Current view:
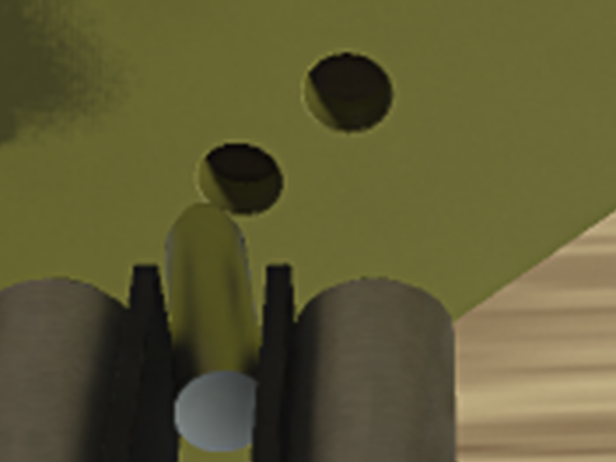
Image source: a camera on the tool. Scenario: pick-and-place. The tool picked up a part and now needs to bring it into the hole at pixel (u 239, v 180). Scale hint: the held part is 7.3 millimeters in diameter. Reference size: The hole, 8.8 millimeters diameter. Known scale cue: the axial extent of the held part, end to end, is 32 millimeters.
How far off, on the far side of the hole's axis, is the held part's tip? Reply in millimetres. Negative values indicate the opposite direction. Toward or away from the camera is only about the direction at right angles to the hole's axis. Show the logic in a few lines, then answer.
Tip at (203, 226), hole at (239, 180)
Gap along the axis ≈ 15.9 mm
Pushed straight in, it lands at (218, 137)
Its miss has a component of 38.2 px closer to the camera
Scale that way ≈ 8.22 px/mm
Offset = 38.2 / 8.22 = 4.6 mm
Answer: -4.6
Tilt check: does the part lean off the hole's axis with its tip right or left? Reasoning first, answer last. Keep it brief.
Tip at (203, 226)
30 mm back along its center line: (221, 396)
If it were straight, that would be at (165, 442)
The difference has a component of 47.3 px right
At about 13.01 px/mm, that's 47.3 / 13.01 = 3.6 mm
Its rear end leans asin(3.6 / 30) = 7° that way, so its tip points left
Answer: Left
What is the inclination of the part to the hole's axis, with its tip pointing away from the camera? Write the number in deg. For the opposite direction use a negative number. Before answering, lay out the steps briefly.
If it were straight, the part would be seen about 35° from end-on
It's seen about 26° from end-on
Its rear end leans 35 - 26 = 9° closer to the camera, so its tip points farther from the camera
Answer: 9
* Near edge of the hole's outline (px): (244, 144)
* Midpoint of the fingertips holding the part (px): (223, 336)
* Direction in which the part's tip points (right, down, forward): [-0.16, -0.51, 0.84]
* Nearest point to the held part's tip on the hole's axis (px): (225, 270)
